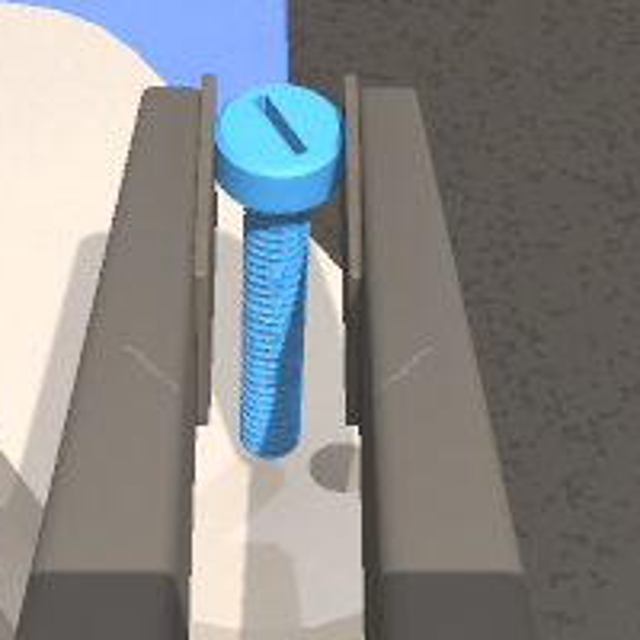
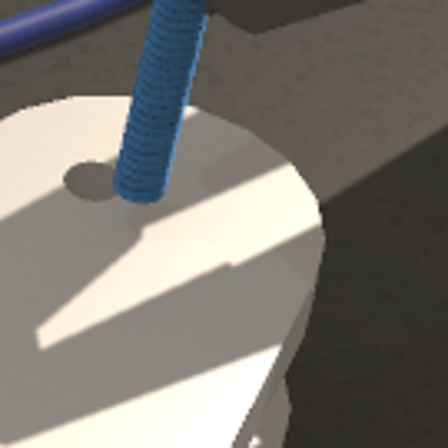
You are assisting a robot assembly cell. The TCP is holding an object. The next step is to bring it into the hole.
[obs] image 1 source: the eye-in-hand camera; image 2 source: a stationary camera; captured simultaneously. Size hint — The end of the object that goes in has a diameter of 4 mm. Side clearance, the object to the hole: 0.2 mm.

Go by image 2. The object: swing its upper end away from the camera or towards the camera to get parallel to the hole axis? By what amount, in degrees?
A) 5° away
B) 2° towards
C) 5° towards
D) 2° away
C
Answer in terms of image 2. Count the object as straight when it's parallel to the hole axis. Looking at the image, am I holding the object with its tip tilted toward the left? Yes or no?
Yes
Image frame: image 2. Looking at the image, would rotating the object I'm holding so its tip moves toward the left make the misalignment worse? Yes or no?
Yes
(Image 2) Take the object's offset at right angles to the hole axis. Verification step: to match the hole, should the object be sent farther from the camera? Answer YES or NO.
YES
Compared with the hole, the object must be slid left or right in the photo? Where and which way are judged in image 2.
Left
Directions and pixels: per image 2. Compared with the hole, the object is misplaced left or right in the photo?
Right
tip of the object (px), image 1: [269, 436]
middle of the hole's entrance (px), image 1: [342, 467]
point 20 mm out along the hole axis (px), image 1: [349, 235]
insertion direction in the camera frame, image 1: [0.00, 0.81, 0.58]
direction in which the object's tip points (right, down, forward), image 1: [-0.02, 0.75, 0.66]
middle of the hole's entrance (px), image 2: [93, 181]
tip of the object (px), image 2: [138, 188]
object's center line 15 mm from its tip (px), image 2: [178, 19]
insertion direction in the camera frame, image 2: [0.00, 0.62, 0.78]
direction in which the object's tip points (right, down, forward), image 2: [-0.08, 0.67, 0.74]
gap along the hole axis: 0.0029 m
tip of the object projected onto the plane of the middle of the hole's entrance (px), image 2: [133, 217]
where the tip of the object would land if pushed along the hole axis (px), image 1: [269, 467]
